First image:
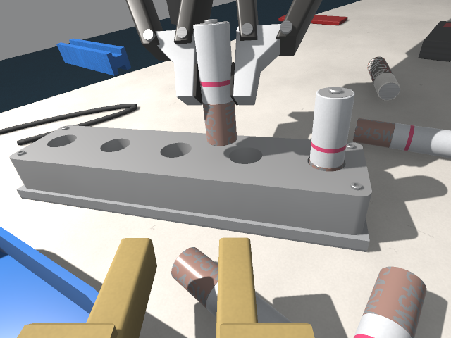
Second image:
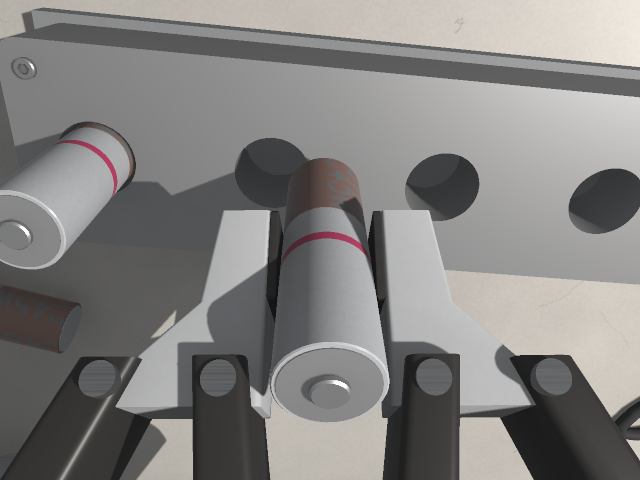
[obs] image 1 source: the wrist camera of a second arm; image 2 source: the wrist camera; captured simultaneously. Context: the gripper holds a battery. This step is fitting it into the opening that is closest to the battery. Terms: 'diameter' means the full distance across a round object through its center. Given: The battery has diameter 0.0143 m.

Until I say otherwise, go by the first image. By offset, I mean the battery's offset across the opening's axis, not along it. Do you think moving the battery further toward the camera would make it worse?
No
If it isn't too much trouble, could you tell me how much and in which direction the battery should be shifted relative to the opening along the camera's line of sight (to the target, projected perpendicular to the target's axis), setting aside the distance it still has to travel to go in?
2.3 mm toward the camera
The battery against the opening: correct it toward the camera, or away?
toward the camera
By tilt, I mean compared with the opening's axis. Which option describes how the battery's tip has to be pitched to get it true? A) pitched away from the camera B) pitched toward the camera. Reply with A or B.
A
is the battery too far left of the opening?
yes
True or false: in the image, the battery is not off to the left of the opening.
False
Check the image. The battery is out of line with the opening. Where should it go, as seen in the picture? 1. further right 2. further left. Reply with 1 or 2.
1
